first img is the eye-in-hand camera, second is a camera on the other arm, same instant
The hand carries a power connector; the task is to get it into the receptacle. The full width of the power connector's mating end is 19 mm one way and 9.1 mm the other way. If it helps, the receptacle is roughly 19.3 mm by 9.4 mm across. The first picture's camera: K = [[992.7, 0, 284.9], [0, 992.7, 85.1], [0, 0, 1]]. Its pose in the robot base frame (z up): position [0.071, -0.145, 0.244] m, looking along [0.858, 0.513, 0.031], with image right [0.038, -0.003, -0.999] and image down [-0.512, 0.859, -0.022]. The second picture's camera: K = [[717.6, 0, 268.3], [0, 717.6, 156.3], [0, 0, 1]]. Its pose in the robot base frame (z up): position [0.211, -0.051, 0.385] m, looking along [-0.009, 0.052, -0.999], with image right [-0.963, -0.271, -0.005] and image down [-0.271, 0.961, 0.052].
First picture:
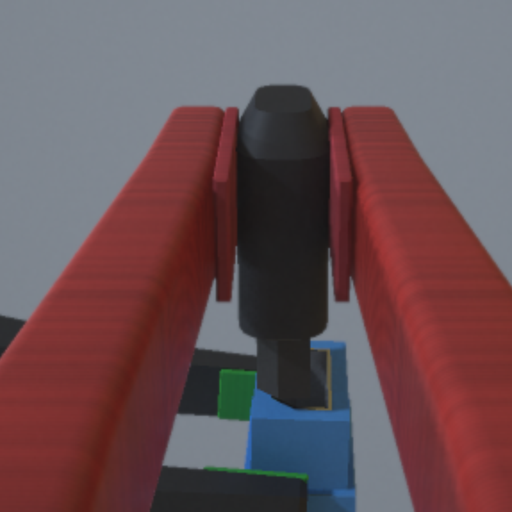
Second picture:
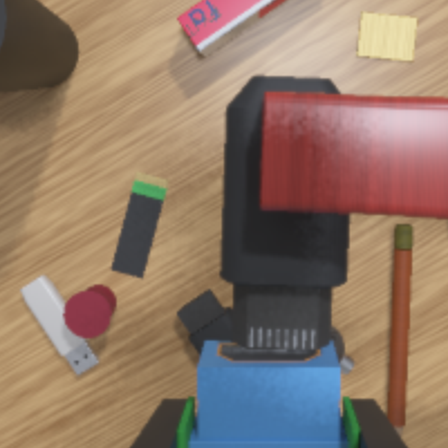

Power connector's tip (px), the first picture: x=283, y=367
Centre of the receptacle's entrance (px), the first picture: x=301, y=377
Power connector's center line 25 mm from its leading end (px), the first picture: x=283, y=241
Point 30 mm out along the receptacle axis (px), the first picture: x=305, y=224
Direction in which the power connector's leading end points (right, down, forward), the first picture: [0.00, 0.95, 0.30]
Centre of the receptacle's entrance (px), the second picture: x=268, y=352
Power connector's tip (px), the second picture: x=280, y=342
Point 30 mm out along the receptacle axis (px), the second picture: x=268, y=201
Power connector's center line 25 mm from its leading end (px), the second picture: x=285, y=213
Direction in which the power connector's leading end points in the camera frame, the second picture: [-0.04, 1.00, 0.06]
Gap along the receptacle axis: 3.1 mm
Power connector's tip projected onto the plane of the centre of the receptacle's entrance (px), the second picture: x=280, y=358
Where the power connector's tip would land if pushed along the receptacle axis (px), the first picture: x=283, y=383
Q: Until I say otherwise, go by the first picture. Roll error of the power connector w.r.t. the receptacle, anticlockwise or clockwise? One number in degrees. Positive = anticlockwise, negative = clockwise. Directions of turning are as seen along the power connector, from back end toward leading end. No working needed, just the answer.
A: 2
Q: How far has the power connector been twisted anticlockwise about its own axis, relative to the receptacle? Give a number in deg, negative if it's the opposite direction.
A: 2
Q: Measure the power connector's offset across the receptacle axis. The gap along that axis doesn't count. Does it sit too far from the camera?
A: No.
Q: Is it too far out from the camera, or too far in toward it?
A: Too far in toward the camera, 2.2 mm.
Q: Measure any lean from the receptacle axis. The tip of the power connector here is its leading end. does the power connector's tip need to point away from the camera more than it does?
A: no
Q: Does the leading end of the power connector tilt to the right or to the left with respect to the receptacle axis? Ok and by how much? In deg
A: 1° right
